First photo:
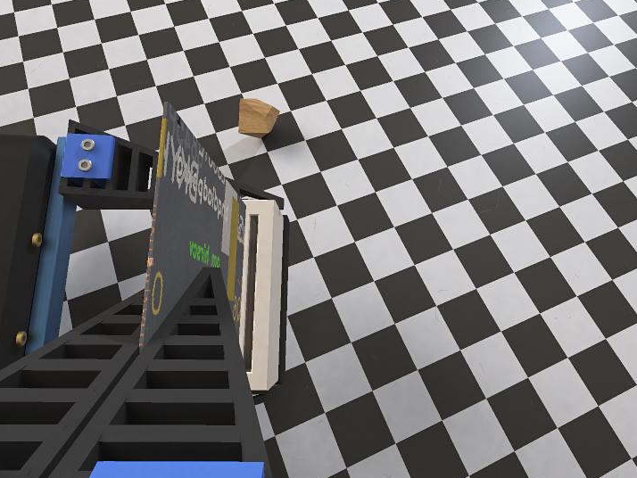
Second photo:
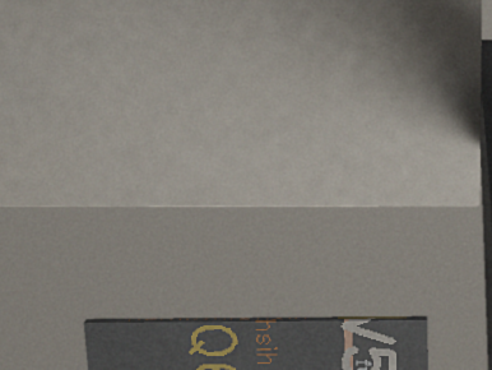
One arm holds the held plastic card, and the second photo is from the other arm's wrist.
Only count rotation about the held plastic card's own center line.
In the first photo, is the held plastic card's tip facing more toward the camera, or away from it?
away
